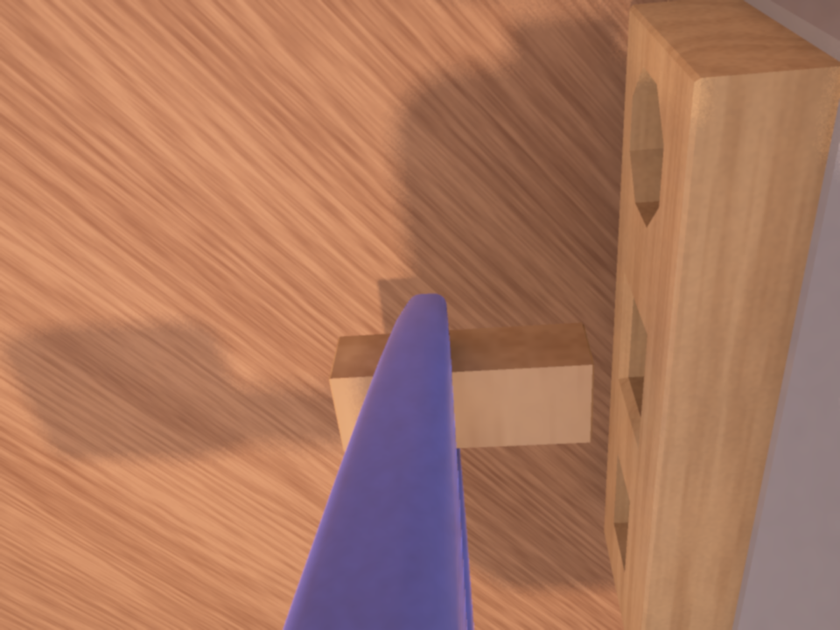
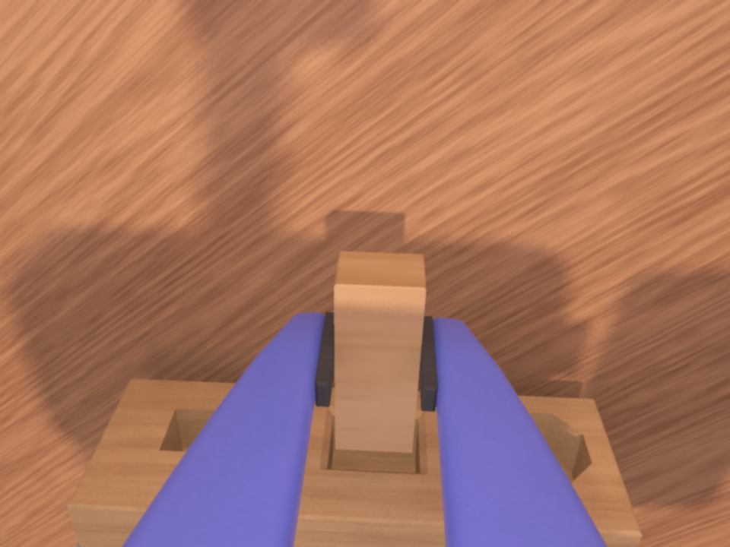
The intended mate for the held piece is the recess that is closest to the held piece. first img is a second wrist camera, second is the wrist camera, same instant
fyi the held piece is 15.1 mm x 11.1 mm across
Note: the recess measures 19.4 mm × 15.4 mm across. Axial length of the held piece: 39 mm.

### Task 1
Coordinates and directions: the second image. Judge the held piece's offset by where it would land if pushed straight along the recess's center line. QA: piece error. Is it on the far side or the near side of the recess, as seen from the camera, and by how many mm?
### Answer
Near side, 5.0 mm
